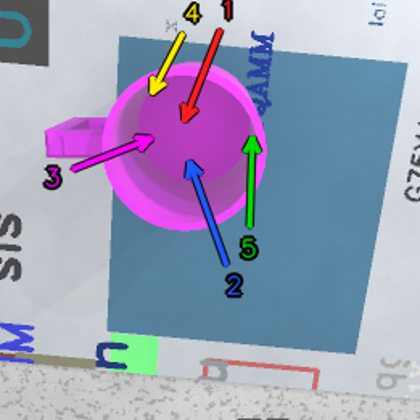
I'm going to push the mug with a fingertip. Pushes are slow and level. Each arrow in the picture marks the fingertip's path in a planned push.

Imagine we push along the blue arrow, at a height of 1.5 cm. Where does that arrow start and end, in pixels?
From (226, 264) to (189, 162)

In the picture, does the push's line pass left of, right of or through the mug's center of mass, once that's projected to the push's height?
Through it

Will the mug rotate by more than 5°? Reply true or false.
false
